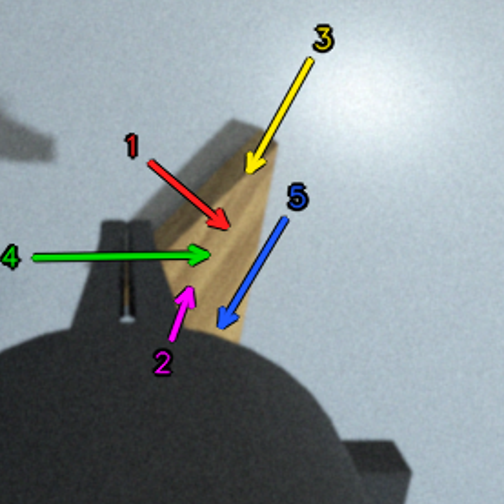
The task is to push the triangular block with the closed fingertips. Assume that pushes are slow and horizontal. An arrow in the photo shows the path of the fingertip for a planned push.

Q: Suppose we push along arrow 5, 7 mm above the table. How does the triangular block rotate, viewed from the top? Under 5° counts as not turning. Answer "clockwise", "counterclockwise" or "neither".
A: clockwise
